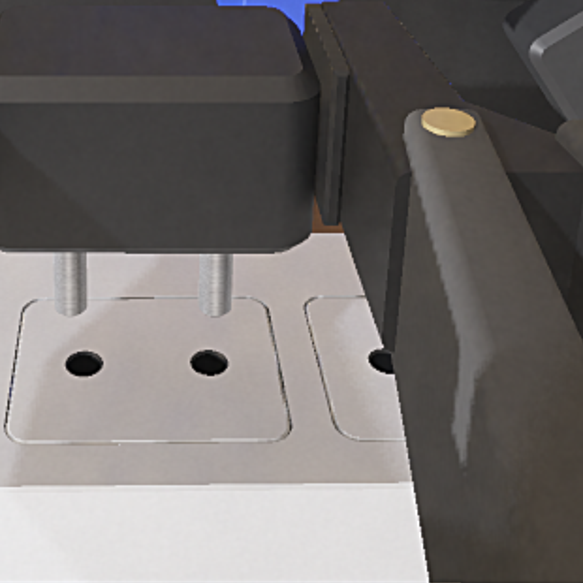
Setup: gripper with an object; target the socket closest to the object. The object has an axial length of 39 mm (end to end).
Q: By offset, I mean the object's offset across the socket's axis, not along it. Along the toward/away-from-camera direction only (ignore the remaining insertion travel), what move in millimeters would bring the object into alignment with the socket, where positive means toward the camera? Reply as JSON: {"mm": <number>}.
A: {"mm": -15}
